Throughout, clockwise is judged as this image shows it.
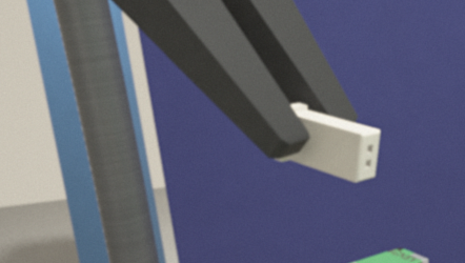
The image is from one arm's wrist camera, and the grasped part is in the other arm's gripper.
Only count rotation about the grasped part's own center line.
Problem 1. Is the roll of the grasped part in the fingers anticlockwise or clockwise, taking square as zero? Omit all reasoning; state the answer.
Clockwise
